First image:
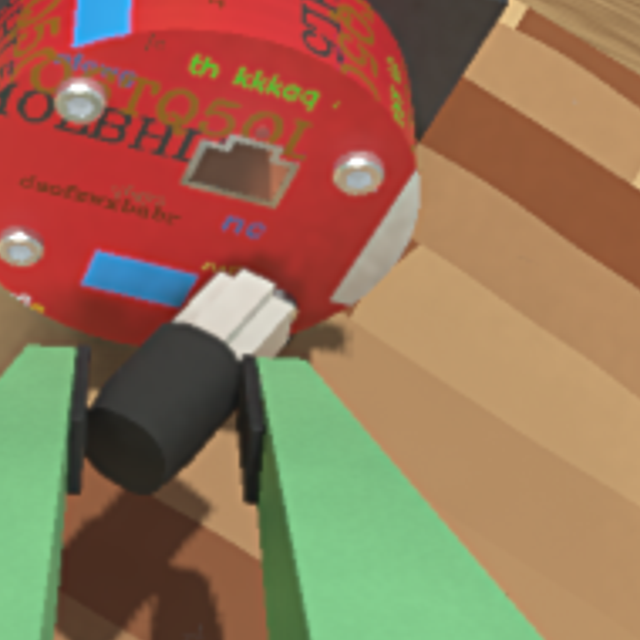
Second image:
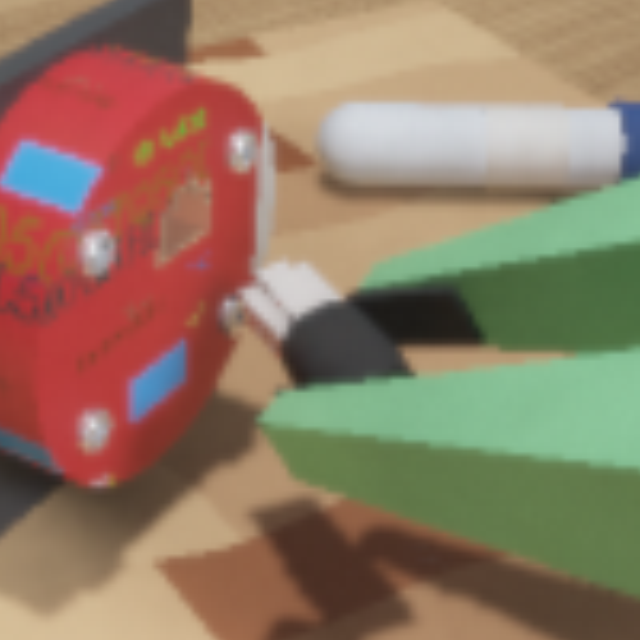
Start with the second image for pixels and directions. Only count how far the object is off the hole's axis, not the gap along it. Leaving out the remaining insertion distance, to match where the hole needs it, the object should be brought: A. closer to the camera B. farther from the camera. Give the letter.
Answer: A
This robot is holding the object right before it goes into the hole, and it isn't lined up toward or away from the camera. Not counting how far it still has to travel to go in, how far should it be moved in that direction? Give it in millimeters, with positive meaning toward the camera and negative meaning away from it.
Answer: +11.5 mm
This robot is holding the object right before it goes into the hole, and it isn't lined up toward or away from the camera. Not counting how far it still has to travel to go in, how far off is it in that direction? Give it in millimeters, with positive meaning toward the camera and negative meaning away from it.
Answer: -11.5 mm
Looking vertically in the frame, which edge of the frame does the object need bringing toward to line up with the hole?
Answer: The top edge
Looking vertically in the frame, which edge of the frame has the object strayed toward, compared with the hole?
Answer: The bottom edge
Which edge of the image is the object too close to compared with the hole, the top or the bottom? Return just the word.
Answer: bottom
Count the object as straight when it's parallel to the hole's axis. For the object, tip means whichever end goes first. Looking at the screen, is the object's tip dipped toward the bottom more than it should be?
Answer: No
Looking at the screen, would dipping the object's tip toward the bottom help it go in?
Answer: Yes
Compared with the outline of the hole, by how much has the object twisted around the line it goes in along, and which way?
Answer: Anticlockwise, 16°.
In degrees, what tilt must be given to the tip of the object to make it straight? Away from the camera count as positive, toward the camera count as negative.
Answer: -27°
